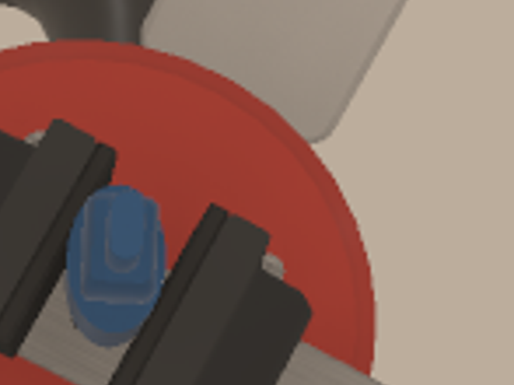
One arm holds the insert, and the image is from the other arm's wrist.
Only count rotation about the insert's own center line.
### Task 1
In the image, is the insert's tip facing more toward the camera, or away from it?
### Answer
toward
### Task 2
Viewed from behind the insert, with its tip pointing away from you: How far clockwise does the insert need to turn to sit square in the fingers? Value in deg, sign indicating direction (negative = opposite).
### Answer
-25.3
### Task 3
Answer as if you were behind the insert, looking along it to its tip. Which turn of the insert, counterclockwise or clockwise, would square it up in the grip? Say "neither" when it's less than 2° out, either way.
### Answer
counterclockwise
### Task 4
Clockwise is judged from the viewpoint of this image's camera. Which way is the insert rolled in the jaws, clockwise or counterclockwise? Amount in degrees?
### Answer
counterclockwise, 25.3°
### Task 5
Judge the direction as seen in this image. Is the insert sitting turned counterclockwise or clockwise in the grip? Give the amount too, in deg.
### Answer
counterclockwise, 25.3°
